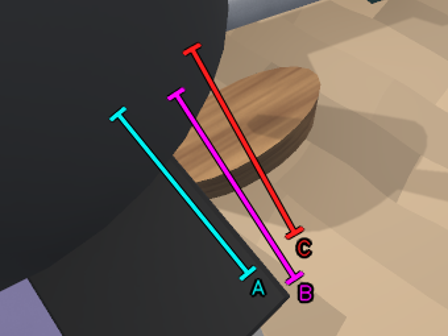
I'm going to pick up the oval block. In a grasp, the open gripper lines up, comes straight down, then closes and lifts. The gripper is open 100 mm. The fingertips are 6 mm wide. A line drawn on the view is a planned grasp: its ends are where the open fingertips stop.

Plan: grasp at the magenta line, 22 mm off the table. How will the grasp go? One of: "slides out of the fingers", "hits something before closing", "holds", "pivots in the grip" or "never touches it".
holds
